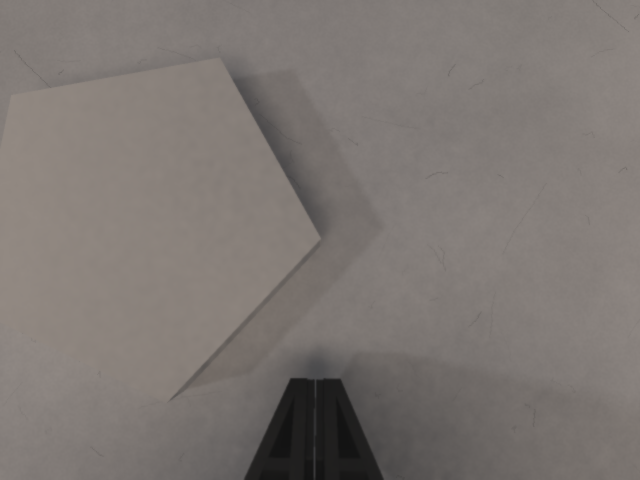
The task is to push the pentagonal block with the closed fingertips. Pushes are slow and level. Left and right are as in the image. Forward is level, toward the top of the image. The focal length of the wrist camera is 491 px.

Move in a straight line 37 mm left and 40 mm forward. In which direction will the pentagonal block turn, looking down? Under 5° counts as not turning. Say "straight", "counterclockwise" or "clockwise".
straight

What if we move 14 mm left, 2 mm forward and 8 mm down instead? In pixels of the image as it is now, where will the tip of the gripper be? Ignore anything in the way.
[260, 390]

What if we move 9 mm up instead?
[315, 412]

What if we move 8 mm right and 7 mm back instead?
[350, 434]
